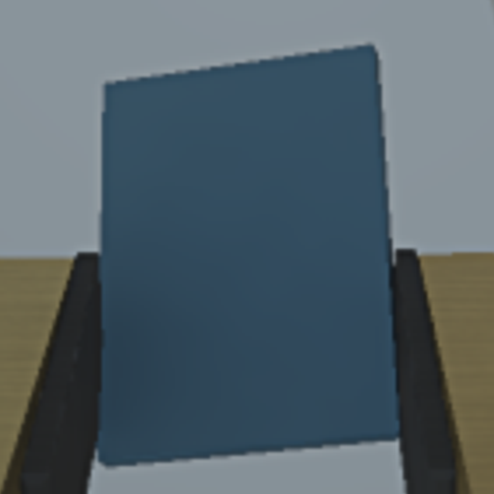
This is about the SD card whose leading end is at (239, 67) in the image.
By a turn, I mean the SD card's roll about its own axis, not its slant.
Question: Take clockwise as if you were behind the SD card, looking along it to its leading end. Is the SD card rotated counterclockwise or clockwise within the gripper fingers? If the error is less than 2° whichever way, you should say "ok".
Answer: counterclockwise
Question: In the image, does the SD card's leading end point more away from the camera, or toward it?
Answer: away
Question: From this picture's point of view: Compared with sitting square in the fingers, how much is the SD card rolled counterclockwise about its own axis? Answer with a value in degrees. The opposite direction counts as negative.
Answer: +15
